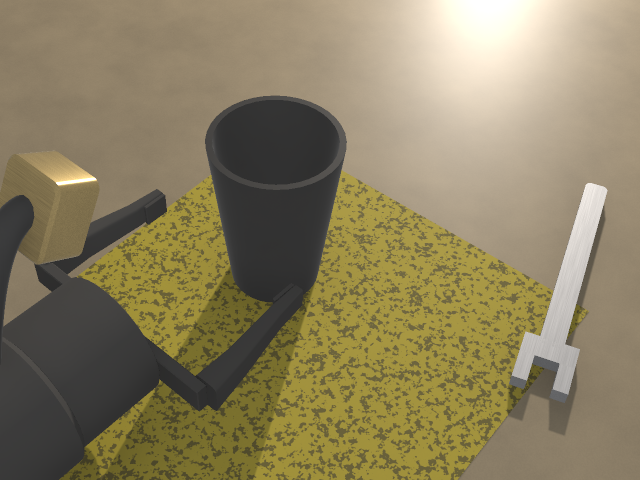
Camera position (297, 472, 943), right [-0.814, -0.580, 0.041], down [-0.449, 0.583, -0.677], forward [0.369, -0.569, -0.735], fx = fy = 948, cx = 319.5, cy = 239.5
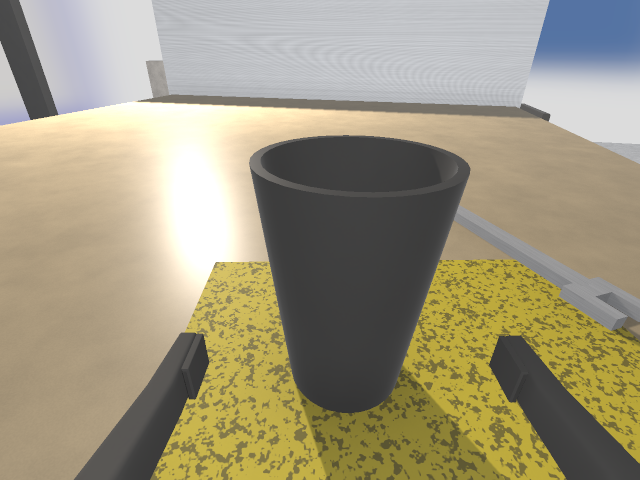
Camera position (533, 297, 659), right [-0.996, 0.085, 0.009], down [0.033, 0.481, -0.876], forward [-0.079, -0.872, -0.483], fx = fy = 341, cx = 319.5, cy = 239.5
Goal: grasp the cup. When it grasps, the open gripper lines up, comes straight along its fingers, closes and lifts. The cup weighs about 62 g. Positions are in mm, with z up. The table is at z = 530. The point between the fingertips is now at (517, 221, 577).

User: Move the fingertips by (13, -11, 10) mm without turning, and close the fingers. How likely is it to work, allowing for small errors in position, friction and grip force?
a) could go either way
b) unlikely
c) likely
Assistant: b

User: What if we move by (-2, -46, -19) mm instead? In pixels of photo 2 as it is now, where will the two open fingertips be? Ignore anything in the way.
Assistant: (238, 301) and (433, 303)
